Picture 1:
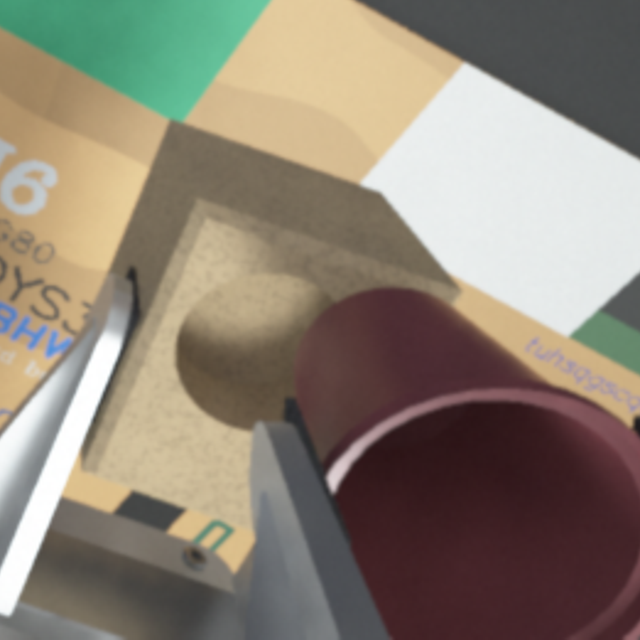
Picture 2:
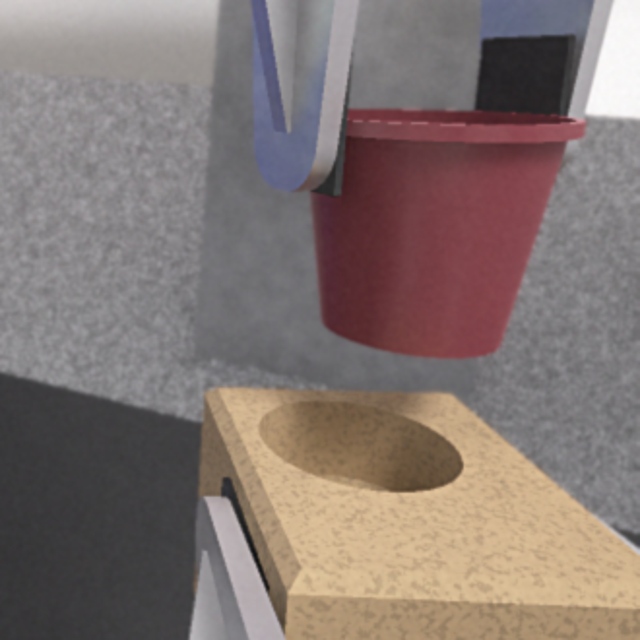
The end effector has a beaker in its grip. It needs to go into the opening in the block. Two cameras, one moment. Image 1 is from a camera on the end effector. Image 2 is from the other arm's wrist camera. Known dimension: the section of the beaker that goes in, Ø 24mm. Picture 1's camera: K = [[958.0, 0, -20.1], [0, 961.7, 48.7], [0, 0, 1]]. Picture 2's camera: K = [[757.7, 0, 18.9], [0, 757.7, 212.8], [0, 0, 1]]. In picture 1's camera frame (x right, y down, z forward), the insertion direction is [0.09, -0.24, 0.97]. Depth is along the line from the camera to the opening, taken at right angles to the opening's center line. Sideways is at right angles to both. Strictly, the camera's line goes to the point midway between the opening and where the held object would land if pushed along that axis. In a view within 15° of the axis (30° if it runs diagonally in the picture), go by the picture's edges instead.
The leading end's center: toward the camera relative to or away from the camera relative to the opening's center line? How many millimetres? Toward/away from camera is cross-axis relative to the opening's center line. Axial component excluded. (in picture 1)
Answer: 0.1 mm toward

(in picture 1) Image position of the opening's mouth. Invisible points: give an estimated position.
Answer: [264, 354]

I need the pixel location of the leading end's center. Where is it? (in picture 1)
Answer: [387, 370]

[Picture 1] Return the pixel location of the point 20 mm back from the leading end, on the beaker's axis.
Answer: [446, 472]

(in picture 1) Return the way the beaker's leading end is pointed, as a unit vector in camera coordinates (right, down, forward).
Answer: [0.09, -0.24, 0.97]

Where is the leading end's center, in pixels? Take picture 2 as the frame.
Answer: [406, 328]

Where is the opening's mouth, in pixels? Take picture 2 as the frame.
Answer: [356, 441]

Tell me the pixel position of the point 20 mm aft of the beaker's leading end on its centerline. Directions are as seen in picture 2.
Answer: [420, 195]

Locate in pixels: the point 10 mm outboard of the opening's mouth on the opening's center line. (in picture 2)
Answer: [362, 373]

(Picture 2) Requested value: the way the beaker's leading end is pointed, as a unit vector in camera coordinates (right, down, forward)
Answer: [0.00, 0.98, 0.19]

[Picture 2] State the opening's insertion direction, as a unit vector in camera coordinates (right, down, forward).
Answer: [0.00, 0.98, 0.19]

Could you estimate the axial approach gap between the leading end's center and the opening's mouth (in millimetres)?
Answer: 13.2

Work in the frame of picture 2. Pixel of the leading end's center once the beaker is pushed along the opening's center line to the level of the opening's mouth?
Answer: [398, 410]

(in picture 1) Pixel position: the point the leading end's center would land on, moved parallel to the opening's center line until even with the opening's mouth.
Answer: [357, 318]

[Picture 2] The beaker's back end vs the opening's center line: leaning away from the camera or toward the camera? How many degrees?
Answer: 0°
